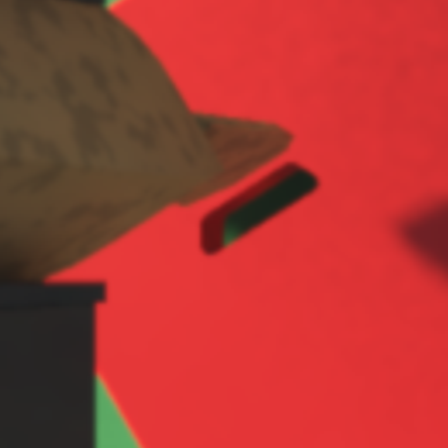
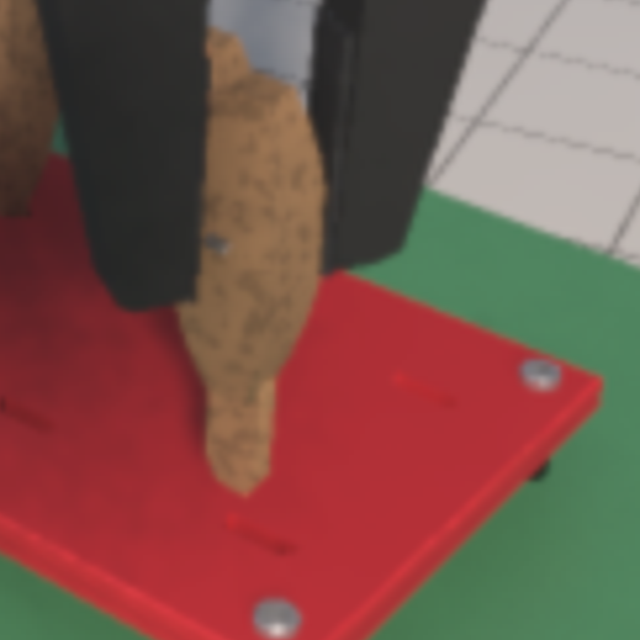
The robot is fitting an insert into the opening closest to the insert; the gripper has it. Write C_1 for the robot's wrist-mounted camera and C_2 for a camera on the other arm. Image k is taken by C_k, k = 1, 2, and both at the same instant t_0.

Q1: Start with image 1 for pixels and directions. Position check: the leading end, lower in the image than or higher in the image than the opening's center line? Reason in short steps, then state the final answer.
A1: Leading end at (256, 163), opening at (254, 205)
Gap along the axis ≈ 5.8 mm
Pushed straight in, it lands at (285, 164)
Its miss has a component of 41.9 px up in the image
Scale that way ≈ 16.05 px/mm
Offset = 41.9 / 16.05 = 2.6 mm
Answer: Higher
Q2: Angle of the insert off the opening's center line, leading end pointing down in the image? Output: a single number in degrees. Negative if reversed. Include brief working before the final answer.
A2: Leading end at (256, 163)
30 mm back along its center line: (24, 142)
If it were straight, that would be at (60, 155)
The difference has a component of 12.7 px up in the image
At about 21.26 px/mm, that's 12.7 / 21.26 = 0.6 mm
Its tail end leans asin(0.6 / 30) = 1° that way, so its leading end points down in the image
Answer: 1
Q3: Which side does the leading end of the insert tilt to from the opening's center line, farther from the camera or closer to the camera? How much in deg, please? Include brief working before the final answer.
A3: Leading end at (256, 163)
30 mm back along its center line: (24, 142)
If it were straight, that would be at (60, 155)
The difference has a component of 36.1 px farther from the camera
At about 20.12 px/mm, that's 36.1 / 20.12 = 1.8 mm
Its tail end leans asin(1.8 / 30) = 3° that way, so its leading end points closer to the camera
Answer: 3 degrees closer
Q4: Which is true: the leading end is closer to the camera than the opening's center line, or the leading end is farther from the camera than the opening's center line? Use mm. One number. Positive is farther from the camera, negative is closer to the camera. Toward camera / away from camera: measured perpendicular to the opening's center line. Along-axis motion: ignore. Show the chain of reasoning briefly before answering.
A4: Image 1: leading end at (256, 163), opening at (254, 205)
Image 2: leading end at (232, 485), opening at (259, 535)
Let g be the gap along the axis, d the offset away from image 1's camera, and s the offset downward in image 1
s ≈ -2.6 mm
In image 1 it looks -0.1 mm out along the axis: 0.31 g + 0.95 d + 0.03 s = -0.1
In image 2 it looks 4.9 mm out along the axis: 0.77 g - 0.57 d + 0.28 s = 4.9
Solving: g = 5.9 mm, d = -1.9 mm
Answer: -1.9
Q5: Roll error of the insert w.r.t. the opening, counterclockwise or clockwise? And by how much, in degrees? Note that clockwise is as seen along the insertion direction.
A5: 0 degrees
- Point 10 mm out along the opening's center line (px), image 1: (201, 206)
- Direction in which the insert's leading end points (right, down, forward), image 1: [0.23, 0.00, 0.97]
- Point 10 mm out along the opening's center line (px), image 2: (264, 459)
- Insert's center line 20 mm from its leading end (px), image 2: (242, 334)
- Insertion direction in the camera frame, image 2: [0.00, 0.89, 0.46]
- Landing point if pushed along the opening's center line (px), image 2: (229, 528)
